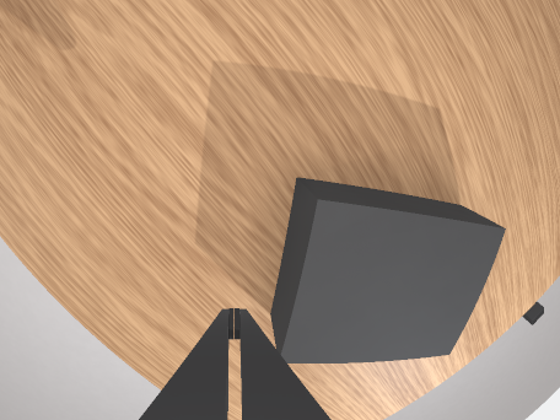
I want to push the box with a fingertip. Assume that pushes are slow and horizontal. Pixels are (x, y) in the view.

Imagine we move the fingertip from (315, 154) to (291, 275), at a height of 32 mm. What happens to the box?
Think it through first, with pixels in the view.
In the view, it goes mostly down.
The center of mass is at (387, 277).
The push's line passes left of the center of mass.
Pushing down, left of the center of mass, turns it counterclockwise.
Answer: It slides, and turns counterclockwise by about 30° (seen from above).
